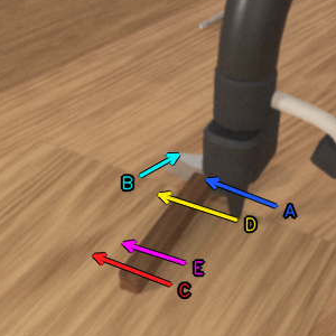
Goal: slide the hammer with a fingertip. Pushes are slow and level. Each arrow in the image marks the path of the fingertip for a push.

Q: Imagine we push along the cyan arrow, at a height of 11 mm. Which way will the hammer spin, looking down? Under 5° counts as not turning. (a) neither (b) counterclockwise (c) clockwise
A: c
